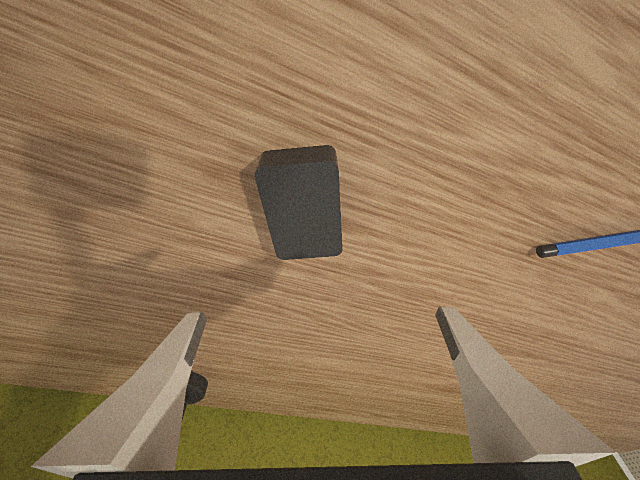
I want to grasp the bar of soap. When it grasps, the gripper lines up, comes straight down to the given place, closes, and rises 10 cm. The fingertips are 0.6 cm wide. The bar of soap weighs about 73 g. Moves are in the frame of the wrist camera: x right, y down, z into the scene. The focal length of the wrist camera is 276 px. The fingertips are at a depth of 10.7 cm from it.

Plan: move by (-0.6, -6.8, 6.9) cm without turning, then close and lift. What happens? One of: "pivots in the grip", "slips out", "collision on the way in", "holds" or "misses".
holds
